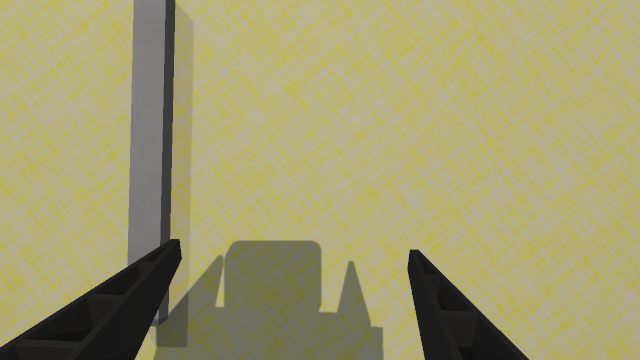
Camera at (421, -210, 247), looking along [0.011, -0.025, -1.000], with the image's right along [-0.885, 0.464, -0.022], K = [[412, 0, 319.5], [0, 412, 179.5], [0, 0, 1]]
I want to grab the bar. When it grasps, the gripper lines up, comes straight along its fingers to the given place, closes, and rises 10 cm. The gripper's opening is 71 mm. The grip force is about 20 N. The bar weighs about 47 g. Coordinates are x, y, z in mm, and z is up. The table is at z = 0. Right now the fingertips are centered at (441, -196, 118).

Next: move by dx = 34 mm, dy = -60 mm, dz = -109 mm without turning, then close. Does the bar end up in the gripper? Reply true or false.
false

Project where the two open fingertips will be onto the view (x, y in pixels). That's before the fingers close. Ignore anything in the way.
(149, 155) and (270, 160)
